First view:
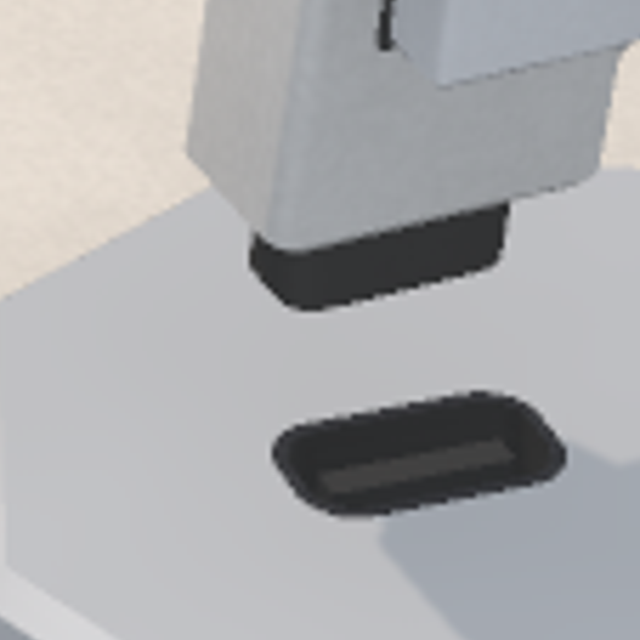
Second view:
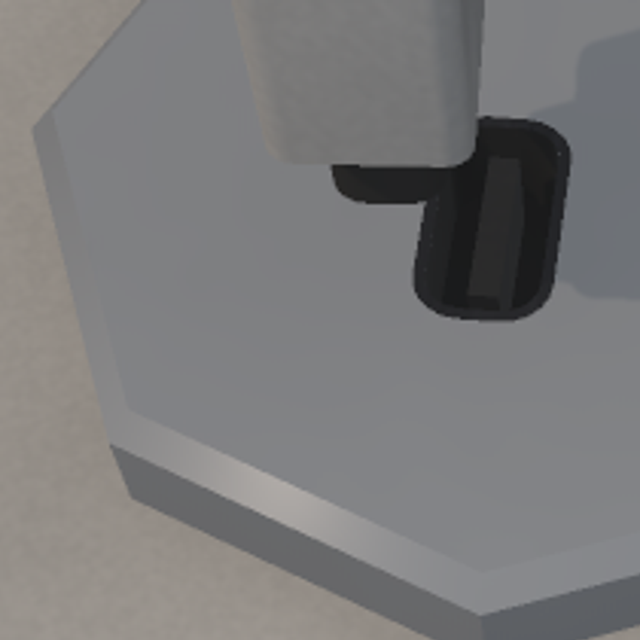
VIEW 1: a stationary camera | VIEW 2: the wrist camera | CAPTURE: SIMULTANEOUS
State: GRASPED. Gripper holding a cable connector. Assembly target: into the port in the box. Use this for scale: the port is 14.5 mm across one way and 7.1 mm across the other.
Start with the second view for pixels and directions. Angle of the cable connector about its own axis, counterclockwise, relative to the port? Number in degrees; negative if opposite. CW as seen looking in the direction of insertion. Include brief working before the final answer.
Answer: Across its leading end, its midline runs from [340, 111] to [452, 114]
Matched to the port, that would run from [340, 108] to [451, 117]
So it's rolled about 4° counterclockwise
Answer: +4
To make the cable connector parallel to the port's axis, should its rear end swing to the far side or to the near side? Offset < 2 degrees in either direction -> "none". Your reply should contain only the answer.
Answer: none
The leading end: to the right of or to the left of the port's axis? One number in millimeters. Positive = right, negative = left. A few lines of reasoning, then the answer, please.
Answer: Leading end at [396, 112], port at [493, 216]
Gap along the axis ≈ 10.2 mm
Pushed straight in, it lands at [415, 235]
Its miss has a component of 79.7 px left
Scale that way ≈ 16.26 px/mm
Offset = 79.7 / 16.26 = 4.9 mm
Answer: -4.9
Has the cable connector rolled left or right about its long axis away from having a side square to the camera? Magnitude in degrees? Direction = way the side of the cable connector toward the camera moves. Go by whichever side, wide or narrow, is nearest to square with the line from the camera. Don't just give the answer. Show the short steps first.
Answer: Across its leading end, its midline runs from [340, 111] to [452, 114]
Square to the camera, that would run from [340, 119] to [451, 106]
So it's rolled about 10° left
Answer: Left, 10 degrees
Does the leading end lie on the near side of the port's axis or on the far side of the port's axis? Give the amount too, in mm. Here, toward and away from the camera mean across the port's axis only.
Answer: Near side, 0.9 mm
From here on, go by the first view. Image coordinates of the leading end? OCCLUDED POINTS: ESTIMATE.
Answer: [374, 261]
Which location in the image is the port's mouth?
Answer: [419, 454]
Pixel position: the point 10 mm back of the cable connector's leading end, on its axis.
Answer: [399, 107]
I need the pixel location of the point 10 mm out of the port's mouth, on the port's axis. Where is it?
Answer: [444, 305]
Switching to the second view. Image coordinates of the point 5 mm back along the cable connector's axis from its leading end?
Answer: [385, 44]
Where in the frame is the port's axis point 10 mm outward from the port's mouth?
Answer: [480, 95]
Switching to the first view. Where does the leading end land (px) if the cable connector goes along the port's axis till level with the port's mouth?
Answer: [350, 412]
